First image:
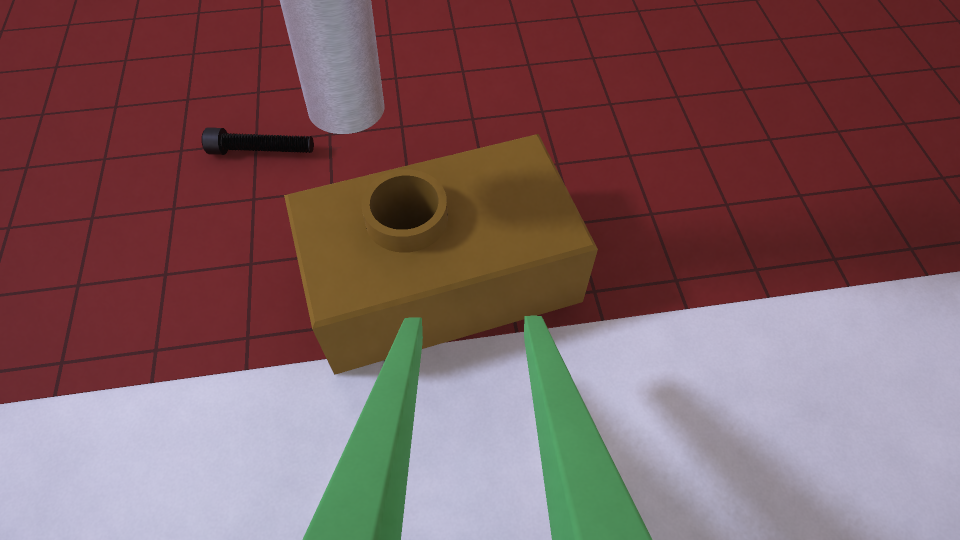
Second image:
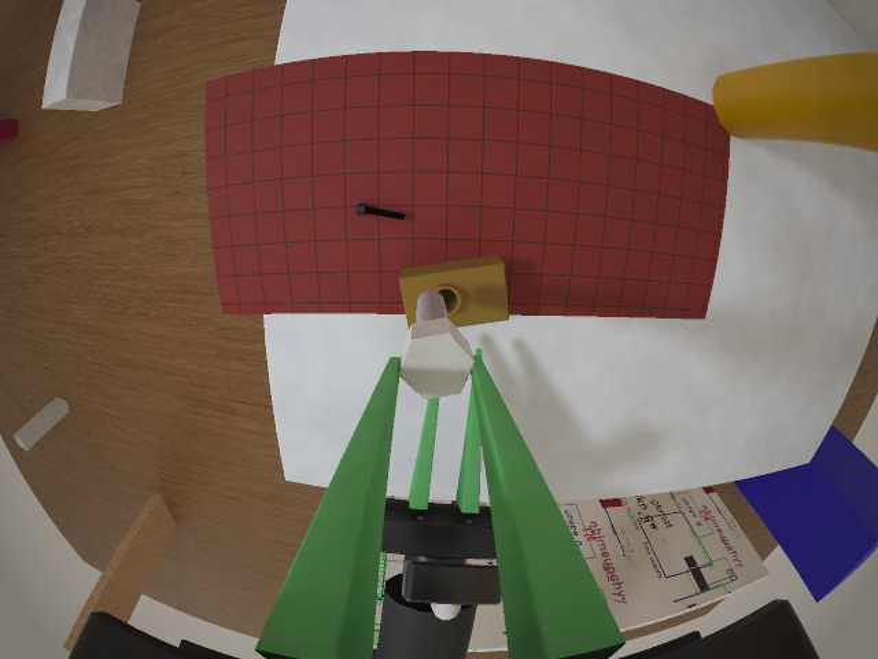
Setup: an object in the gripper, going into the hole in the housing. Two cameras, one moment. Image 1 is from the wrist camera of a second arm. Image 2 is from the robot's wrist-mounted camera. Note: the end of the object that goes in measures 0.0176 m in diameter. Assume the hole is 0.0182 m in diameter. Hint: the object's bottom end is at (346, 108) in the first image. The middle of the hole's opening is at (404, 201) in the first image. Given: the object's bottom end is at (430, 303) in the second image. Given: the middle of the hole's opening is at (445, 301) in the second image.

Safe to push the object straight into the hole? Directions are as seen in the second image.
No. Swing the object's tail end 4 degrees away from the camera, pivoting on its tip. Shift the object 1.0 cm right and 0.8 cm away from the camera. Then guide it straight in.
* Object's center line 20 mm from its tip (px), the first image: (332, 31)
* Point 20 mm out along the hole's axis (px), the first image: (396, 149)
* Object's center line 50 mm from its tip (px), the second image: (433, 329)
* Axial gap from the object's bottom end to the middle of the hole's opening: 2.8 cm
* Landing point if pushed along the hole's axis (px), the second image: (431, 291)
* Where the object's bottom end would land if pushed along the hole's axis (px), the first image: (364, 184)

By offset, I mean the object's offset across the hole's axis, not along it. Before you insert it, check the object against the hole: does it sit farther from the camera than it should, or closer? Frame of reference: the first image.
Farther

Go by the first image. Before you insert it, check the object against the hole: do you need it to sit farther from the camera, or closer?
Closer
